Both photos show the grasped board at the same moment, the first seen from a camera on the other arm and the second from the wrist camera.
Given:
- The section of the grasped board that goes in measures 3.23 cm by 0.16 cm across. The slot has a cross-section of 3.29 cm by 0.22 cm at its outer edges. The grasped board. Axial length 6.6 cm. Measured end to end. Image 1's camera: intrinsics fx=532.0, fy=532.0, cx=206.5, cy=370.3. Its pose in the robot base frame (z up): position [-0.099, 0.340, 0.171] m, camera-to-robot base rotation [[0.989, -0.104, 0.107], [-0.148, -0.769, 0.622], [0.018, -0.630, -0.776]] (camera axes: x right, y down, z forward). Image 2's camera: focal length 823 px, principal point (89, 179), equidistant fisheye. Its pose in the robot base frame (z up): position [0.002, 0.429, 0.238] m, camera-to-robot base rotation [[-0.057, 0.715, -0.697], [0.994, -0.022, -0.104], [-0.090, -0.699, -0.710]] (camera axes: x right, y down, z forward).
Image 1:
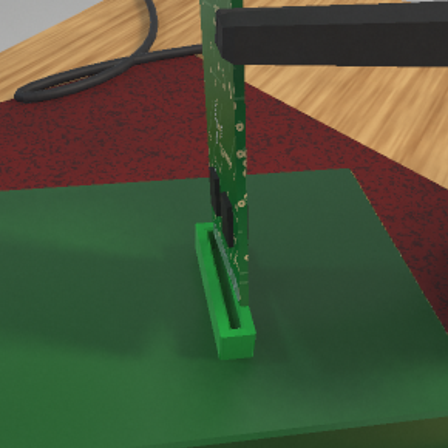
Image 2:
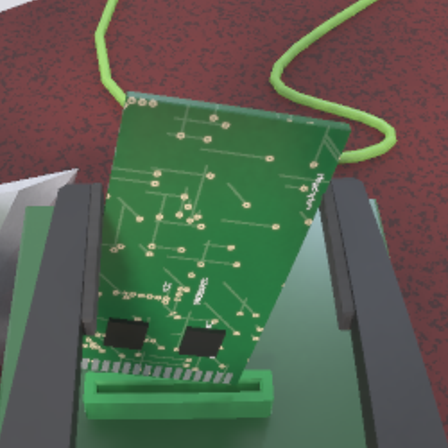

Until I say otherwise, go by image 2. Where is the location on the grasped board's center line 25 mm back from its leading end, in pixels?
(182, 294)

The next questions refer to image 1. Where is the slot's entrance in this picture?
(222, 273)

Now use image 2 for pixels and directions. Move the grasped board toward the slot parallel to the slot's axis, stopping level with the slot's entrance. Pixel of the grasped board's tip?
(156, 388)

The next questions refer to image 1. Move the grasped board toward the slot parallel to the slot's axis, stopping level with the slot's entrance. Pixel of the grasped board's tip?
(227, 286)

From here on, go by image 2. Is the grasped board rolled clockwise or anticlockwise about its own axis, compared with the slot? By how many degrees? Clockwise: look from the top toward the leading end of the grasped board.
0°

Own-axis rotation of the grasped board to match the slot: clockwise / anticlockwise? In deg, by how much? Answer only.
0°

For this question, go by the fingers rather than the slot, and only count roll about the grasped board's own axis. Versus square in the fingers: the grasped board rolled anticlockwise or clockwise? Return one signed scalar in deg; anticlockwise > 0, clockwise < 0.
0

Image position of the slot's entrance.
(178, 387)

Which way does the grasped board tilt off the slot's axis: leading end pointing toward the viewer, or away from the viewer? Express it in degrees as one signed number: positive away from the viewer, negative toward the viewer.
-3

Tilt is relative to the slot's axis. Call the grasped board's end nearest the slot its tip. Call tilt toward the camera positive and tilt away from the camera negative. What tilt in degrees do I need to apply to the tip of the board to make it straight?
-3°

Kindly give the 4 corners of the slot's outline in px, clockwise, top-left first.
(96, 382), (260, 380), (260, 390), (96, 392)

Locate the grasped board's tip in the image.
(156, 374)

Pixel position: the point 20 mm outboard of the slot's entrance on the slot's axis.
(178, 332)

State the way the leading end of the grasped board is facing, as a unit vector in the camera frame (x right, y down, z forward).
[-0.12, 0.72, 0.68]

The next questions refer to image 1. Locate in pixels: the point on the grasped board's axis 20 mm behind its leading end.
(225, 168)

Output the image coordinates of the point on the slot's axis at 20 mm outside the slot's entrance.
(227, 193)

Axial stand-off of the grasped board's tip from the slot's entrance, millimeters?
6 mm

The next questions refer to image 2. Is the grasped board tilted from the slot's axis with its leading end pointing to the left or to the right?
Left

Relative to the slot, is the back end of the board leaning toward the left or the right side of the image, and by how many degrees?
Toward the right side, 12 degrees

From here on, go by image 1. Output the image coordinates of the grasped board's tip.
(229, 266)
